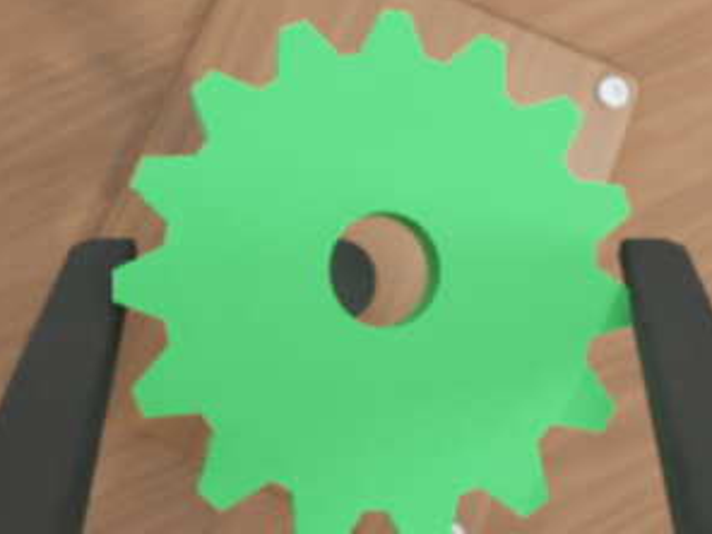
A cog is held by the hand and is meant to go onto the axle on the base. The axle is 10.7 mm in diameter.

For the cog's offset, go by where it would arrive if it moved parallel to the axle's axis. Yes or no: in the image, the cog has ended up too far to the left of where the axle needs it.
No
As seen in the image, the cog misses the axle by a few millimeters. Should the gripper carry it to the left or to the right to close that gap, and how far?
To the left, 3.2 mm
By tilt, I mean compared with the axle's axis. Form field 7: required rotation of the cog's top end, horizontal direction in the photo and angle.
Left, 4.7°
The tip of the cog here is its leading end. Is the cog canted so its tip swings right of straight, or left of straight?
Left
